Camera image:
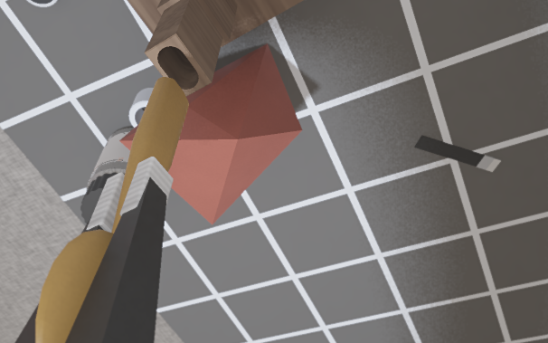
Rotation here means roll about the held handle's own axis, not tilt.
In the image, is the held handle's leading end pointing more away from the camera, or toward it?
away
